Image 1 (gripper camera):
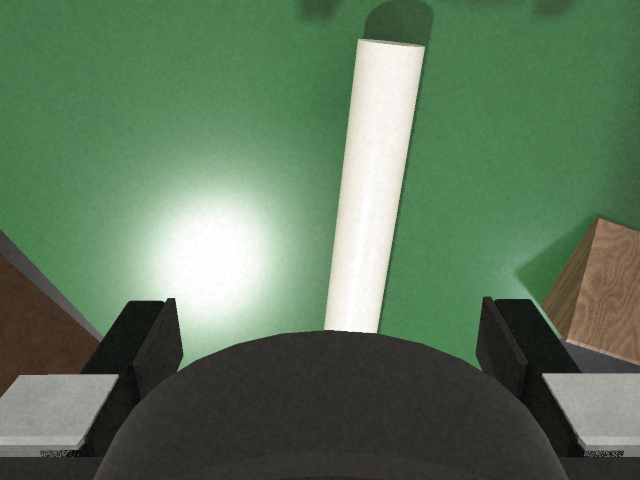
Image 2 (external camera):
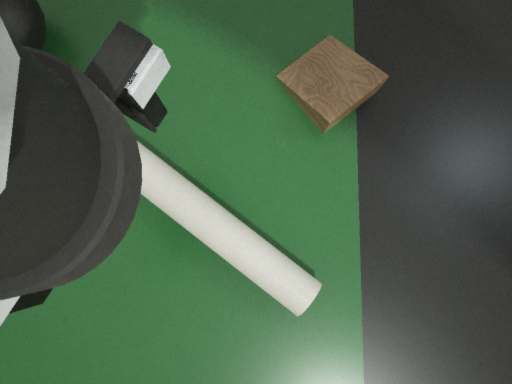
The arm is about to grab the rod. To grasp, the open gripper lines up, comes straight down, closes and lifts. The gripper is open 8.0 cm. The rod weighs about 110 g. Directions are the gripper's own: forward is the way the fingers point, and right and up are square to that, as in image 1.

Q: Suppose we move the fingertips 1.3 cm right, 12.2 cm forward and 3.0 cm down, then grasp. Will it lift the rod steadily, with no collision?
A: Yes

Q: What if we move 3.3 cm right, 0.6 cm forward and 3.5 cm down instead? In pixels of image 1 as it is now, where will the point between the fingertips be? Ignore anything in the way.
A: [438, 411]

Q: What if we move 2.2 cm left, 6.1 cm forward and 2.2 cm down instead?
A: [272, 286]
